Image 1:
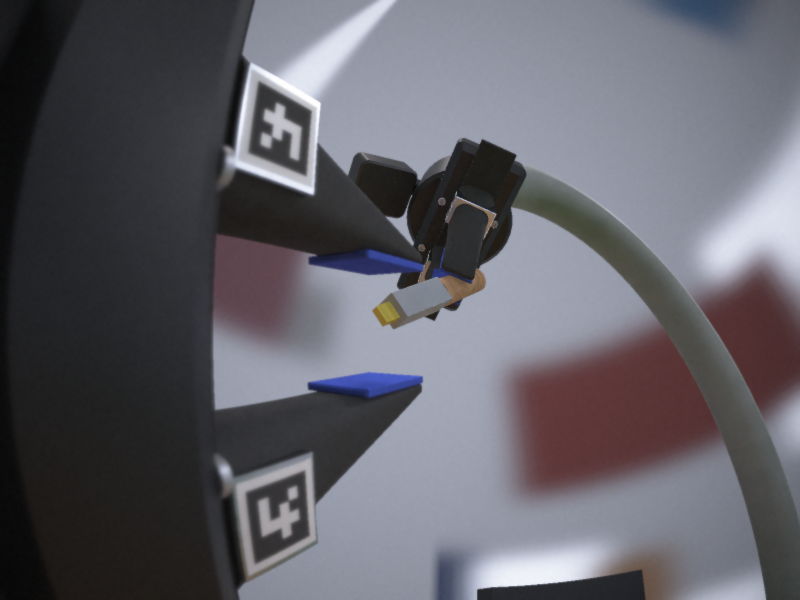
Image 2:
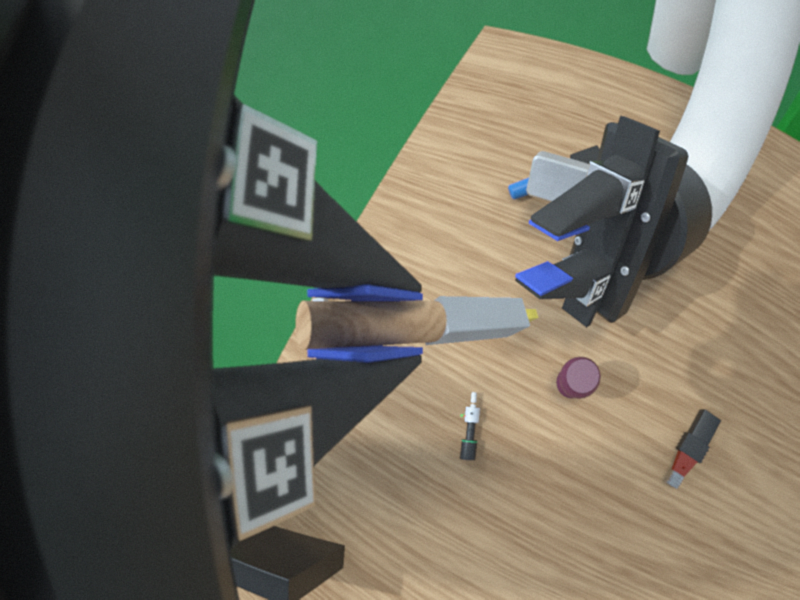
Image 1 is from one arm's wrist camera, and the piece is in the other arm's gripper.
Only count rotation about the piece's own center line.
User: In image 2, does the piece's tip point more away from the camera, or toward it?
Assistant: Away
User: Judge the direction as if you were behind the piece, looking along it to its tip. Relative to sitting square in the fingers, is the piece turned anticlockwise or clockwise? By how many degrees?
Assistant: Anticlockwise, 19°
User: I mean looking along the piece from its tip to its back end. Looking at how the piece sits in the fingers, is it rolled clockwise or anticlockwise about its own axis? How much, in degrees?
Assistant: Clockwise, 19°
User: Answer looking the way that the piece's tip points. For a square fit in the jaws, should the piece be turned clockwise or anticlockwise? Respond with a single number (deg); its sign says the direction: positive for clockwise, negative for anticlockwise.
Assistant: 19
